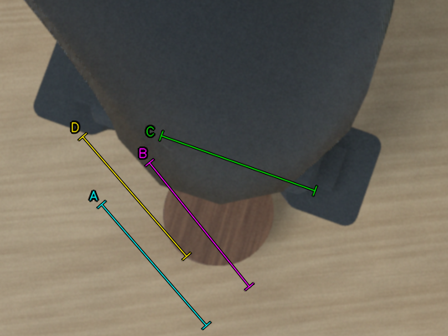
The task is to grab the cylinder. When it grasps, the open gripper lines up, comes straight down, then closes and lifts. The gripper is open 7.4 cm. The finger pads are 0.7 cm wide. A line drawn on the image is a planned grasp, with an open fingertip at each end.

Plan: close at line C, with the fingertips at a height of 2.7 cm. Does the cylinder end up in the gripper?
No.
